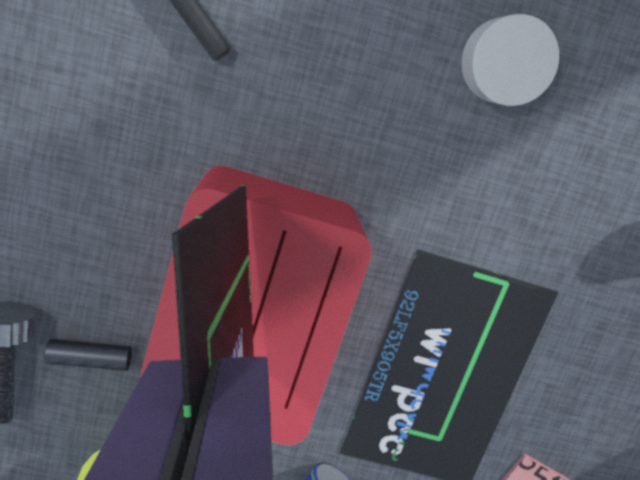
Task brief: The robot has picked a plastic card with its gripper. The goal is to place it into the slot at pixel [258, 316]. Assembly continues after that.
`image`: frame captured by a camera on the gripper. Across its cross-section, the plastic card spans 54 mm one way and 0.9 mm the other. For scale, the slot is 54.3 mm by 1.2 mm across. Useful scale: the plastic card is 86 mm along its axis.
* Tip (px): (249, 282)
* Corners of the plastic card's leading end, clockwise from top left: (243, 189), (246, 189), (255, 371), (251, 371)
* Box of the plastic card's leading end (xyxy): [243, 189, 255, 371]
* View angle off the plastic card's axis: 15°
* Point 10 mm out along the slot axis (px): (256, 331)
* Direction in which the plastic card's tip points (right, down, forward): [-0.01, -0.17, 0.99]
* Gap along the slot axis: 5.8 mm
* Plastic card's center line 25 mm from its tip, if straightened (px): (242, 320)
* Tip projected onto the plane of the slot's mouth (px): (250, 275)
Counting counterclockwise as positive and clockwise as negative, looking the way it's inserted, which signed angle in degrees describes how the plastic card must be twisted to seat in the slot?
-19°
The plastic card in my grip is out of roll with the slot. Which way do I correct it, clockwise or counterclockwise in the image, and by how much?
Clockwise, by 19°.
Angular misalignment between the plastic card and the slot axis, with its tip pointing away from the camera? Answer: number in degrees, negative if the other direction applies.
7
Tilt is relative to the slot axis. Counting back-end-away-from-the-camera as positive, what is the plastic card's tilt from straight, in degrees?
-7 degrees
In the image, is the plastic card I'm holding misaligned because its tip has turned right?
Yes
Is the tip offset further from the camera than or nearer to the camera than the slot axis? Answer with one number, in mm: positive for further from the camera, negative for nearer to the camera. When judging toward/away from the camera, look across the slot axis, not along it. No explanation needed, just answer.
-12.2
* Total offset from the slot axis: 12.8 mm
